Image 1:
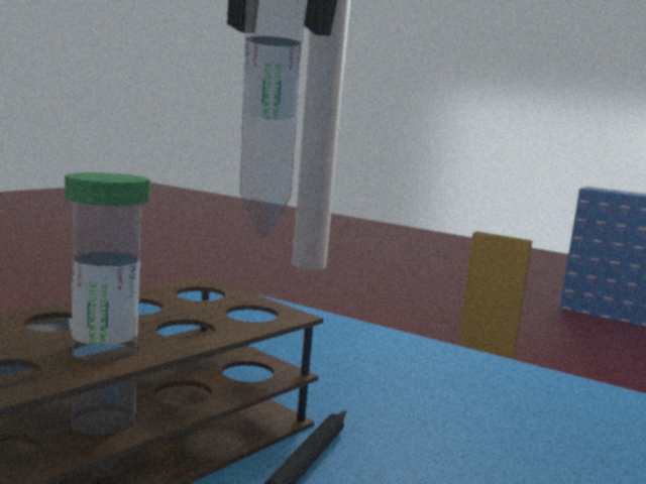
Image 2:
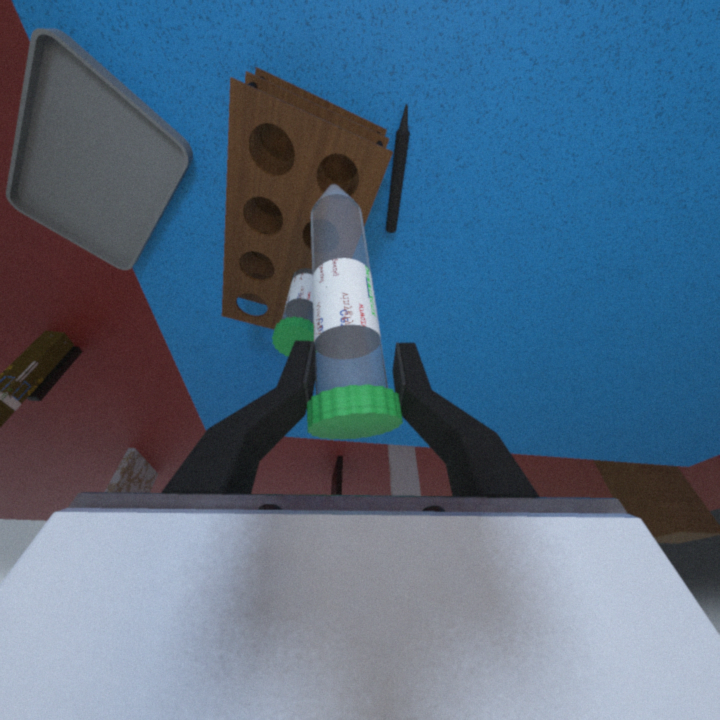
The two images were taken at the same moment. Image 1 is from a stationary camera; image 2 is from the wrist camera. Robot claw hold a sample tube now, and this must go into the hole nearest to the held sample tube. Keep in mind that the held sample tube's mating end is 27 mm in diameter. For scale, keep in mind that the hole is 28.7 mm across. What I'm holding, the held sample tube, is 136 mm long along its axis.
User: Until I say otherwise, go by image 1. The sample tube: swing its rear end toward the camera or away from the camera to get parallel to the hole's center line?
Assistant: Away
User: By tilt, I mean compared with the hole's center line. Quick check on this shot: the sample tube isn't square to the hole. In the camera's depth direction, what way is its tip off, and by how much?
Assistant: Away from the camera, 14.9°
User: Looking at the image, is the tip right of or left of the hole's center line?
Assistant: Right
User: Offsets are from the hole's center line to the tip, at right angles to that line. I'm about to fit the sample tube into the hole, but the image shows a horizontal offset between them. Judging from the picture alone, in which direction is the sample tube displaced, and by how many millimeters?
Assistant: Right, 3.2 mm.
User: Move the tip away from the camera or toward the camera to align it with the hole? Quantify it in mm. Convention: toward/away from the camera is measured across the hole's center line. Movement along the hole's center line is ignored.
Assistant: Toward, 6.3 mm
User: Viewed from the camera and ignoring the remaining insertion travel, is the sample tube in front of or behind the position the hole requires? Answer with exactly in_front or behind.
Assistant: behind
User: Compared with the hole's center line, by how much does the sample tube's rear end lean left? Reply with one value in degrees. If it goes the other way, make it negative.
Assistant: 0.9
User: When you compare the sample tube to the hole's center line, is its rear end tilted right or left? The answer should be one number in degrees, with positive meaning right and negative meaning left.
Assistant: -0.9
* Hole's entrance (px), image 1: (252, 312)
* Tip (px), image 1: (263, 234)
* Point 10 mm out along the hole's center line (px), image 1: (253, 295)
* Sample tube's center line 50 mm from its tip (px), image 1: (268, 145)
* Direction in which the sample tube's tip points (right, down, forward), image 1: [-0.09, 0.89, 0.44]
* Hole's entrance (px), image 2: (337, 178)
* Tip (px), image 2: (334, 190)
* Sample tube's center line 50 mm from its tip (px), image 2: (339, 253)
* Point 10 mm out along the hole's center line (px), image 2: (337, 183)
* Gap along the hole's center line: 42.3 mm
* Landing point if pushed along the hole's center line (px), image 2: (337, 166)
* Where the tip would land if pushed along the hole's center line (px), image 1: (258, 309)
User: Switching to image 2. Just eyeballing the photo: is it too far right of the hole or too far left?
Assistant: It's too far left.
